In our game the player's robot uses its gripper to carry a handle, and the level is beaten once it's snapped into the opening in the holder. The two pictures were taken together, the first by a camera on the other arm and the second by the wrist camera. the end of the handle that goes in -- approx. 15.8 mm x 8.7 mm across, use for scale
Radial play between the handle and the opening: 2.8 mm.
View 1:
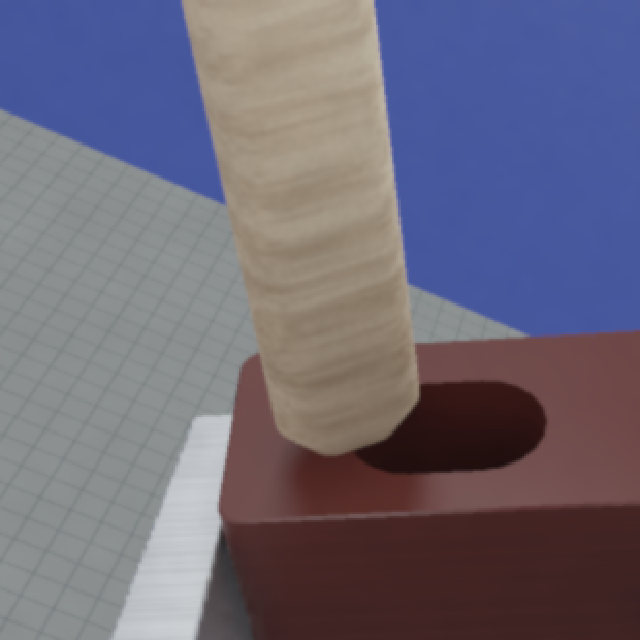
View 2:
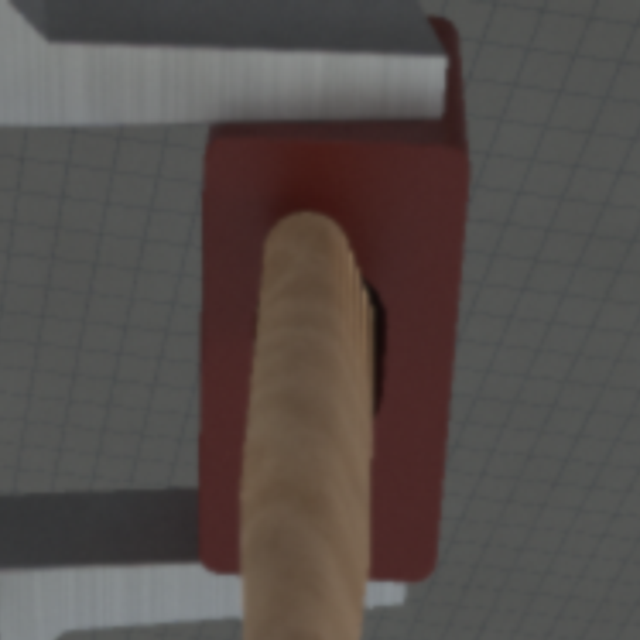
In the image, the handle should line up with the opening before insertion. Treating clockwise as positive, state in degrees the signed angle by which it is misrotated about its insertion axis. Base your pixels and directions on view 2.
-23°

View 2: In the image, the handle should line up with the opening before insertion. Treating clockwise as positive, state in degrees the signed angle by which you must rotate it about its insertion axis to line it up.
+23°

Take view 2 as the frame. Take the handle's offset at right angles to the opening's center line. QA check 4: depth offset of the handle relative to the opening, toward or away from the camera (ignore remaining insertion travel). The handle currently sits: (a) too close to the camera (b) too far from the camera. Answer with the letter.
a

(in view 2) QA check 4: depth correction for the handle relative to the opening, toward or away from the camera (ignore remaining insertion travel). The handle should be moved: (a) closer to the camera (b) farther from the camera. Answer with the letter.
b
